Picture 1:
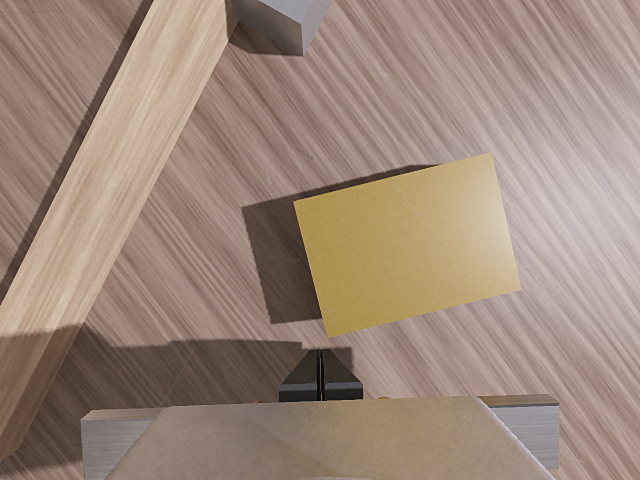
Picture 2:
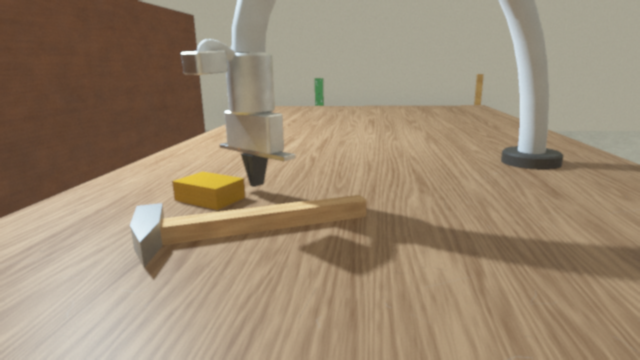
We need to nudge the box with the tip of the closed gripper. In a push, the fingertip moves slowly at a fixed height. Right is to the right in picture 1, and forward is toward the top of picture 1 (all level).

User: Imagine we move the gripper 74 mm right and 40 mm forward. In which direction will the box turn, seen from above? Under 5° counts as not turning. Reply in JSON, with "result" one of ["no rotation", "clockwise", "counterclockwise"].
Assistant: {"result": "counterclockwise"}

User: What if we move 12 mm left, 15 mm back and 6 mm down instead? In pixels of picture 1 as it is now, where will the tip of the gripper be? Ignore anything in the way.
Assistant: (291, 397)

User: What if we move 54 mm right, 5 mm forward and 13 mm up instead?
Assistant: (464, 370)

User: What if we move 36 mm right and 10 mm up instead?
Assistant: (414, 379)
